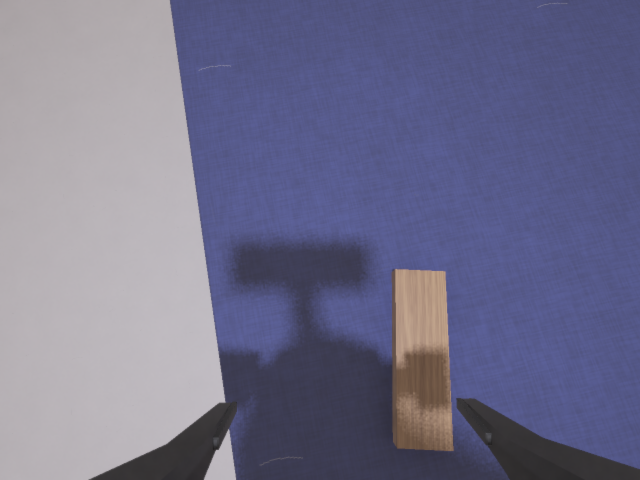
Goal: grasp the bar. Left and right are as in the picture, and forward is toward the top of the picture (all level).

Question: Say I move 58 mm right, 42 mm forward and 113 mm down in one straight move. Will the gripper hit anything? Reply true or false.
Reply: false
